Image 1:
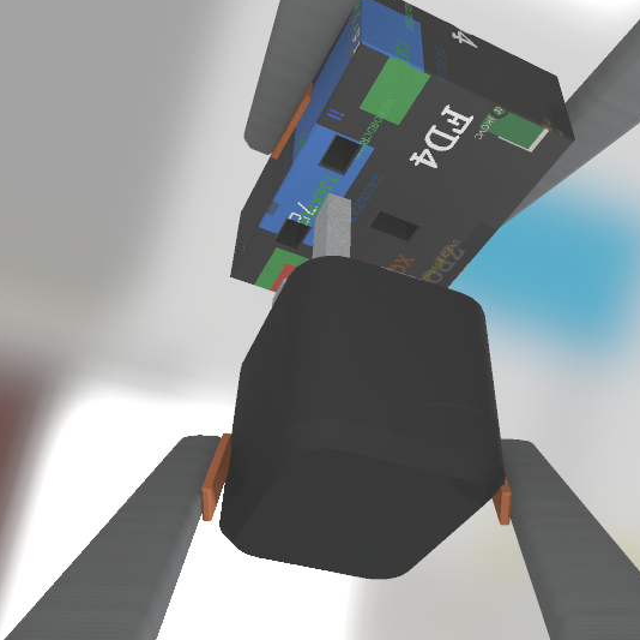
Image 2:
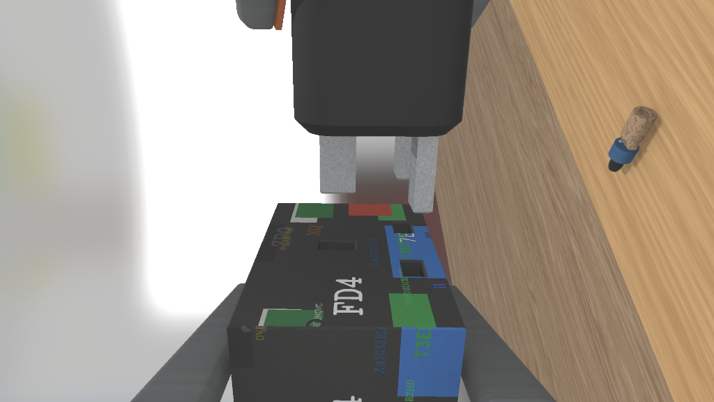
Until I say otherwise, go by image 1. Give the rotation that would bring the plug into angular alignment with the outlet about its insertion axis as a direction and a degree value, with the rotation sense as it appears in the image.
clockwise 3 deg
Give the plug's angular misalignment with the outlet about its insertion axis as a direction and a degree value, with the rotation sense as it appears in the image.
anticlockwise 3 deg
